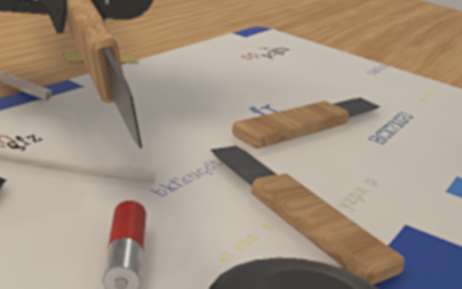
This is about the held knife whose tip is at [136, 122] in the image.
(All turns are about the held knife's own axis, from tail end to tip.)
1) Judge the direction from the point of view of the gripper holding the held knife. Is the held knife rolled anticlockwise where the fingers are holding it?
No
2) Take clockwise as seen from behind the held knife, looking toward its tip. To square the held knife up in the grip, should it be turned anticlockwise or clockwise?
Anticlockwise
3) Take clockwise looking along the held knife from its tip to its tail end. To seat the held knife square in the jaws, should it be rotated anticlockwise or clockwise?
Clockwise
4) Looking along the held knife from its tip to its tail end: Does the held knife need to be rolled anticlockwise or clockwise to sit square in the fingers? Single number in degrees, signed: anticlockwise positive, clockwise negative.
-17.8
